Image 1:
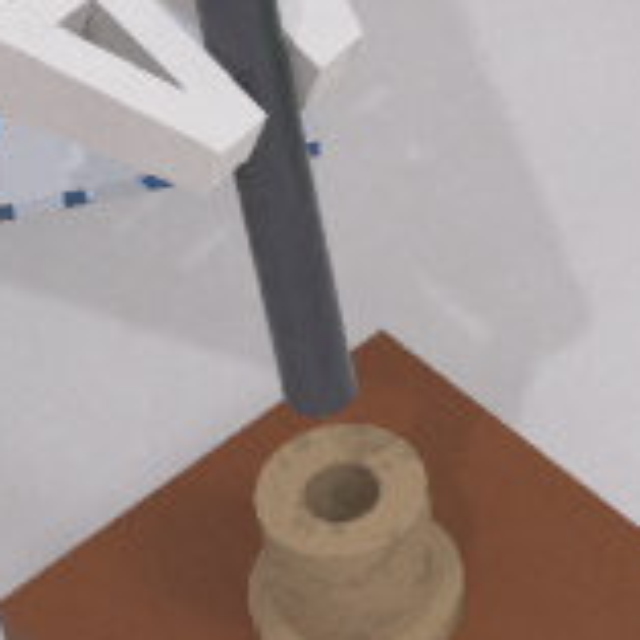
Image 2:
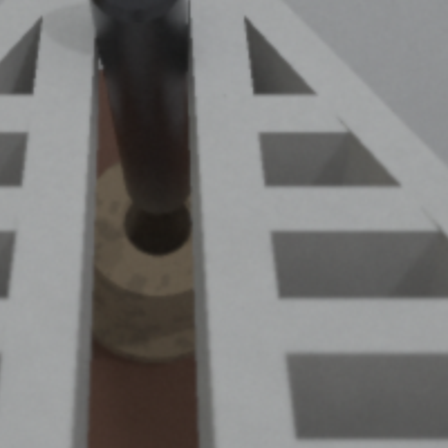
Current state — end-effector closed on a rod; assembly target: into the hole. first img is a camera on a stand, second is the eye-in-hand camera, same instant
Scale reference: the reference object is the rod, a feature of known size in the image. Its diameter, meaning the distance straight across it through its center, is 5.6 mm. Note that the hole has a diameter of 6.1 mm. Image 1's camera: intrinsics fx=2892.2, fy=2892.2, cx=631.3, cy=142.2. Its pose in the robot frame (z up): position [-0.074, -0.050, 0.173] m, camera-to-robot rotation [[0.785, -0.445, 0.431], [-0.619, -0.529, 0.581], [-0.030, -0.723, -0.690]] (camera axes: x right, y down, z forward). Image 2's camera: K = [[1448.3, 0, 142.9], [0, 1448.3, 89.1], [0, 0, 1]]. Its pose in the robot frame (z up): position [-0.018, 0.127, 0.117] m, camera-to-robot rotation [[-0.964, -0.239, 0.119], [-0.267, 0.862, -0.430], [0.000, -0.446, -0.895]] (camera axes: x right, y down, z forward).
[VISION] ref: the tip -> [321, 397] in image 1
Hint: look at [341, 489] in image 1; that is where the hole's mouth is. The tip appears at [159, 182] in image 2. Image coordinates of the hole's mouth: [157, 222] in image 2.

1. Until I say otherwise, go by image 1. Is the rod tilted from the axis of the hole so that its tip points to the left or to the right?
right
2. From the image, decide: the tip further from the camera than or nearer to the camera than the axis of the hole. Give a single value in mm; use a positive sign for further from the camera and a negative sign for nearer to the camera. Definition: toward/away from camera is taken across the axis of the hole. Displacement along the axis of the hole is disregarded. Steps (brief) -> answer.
Image 1: tip at [321, 397], hole at [341, 489]
Image 2: tip at [159, 182], hole at [157, 222]
Let g be the gap along the axis, d the offset away from image 1's camera, and s the offset to the right in image 1
s ≈ -0.4 mm
In image 1 it looks 7.1 mm out along the axis: 0.64 g + 0.76 d = 7.1
In image 2 it looks 3.2 mm out along the axis: 0.36 g - 0.7 d + 0.61 s = 3.2
Solving: g = 10.5 mm, d = 0.5 mm
=> 0.5
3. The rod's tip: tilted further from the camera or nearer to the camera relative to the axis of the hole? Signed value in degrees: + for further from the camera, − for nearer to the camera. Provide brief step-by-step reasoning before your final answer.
If it were straight, the rod would be seen about 42° from end-on
It's seen about 48° from end-on
Its rear end leans 48 - 42 = 6° further from the camera, so its tip points nearer to the camera
=> -6
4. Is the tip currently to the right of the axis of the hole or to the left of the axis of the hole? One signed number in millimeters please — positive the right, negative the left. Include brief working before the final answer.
Tip at [321, 397], hole at [341, 489]
Gap along the axis ≈ 10.5 mm
Pushed straight in, it lands at [335, 485]
Its miss has a component of 5.2 px to the left
Scale that way ≈ 12.81 px/mm
Offset = 5.2 / 12.81 = 0.4 mm
=> -0.4
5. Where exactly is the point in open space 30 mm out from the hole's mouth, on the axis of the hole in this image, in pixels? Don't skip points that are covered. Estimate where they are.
[299, 220]
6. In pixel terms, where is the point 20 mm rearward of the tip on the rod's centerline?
[277, 194]
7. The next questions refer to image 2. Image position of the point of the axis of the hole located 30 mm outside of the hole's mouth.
[161, 65]
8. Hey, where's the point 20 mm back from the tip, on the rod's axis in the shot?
[149, 98]
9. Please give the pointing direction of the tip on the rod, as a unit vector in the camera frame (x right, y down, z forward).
[0.04, 0.35, 0.94]
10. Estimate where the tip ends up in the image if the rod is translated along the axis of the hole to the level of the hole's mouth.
[158, 228]
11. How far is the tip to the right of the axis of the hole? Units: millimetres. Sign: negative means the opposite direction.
0.0
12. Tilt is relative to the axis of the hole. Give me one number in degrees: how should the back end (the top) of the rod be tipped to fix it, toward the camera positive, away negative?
-6°
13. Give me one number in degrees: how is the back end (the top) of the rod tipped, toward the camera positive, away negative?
+6°
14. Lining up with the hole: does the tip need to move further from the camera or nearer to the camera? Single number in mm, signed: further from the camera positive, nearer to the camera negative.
0.6
